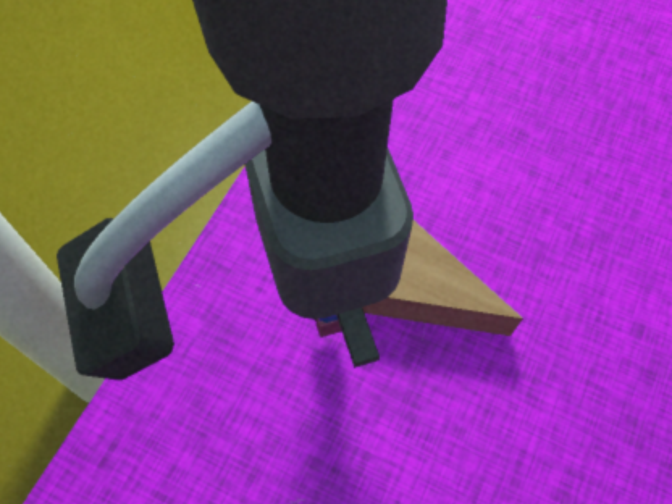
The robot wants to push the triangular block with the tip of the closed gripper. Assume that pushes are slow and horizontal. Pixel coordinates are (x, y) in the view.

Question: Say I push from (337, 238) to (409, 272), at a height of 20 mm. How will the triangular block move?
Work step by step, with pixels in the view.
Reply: In the view, it goes mostly right.
The center of mass is at (422, 282). Projected to the push's height, it's at (423, 278).
The push's line passes through the center of mass.
Pushing right, through the center of mass, slides it with almost no turn.
Answer: It slides along with almost no turn.
